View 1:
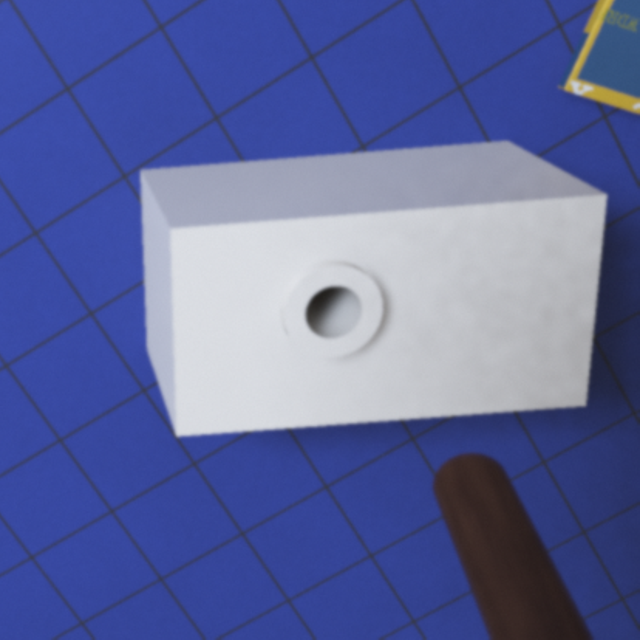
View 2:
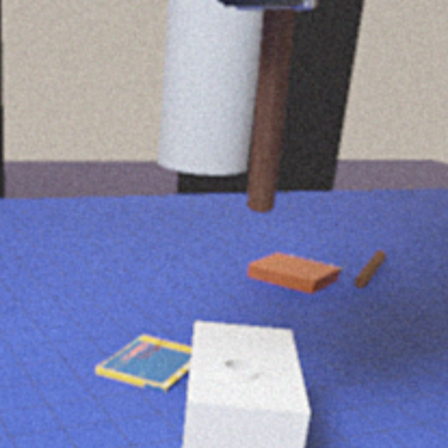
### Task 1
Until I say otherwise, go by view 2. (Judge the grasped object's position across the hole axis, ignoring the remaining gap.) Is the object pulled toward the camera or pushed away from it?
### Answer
pushed
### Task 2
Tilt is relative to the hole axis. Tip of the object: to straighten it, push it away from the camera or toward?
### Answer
Toward
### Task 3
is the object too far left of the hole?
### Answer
no
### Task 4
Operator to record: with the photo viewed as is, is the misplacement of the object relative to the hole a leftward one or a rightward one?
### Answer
Rightward
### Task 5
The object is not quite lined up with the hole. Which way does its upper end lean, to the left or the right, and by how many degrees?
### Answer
To the left, 2°
